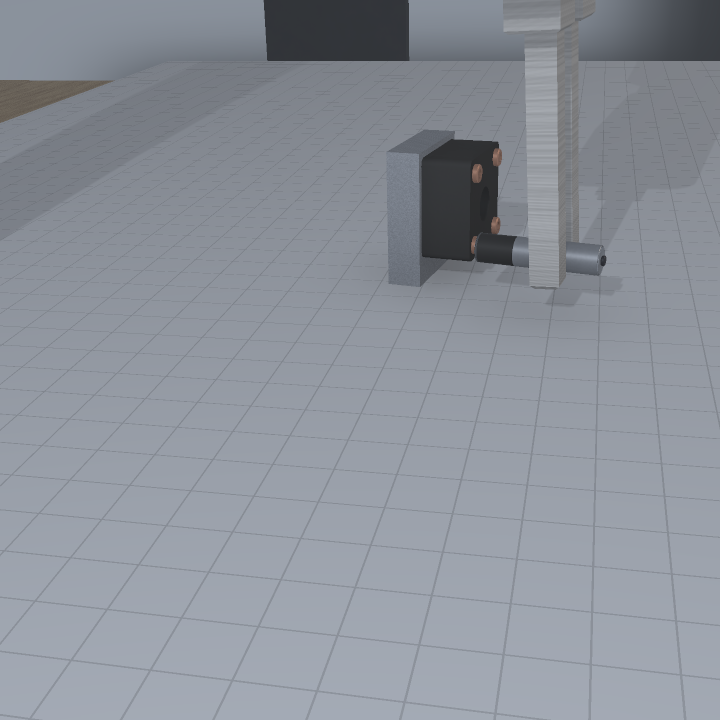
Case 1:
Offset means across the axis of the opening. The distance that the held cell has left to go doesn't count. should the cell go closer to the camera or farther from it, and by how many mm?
farther from the camera, 31 mm
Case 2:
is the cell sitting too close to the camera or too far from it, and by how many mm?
too close to the camera, 31 mm
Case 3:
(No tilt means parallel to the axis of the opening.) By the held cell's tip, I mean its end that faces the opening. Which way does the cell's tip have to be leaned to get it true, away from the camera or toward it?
Toward
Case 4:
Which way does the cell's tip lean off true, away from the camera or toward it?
Away
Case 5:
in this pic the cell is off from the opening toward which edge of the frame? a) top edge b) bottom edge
b
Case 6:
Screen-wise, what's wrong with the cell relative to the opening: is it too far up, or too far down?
It's too far down on the screen.
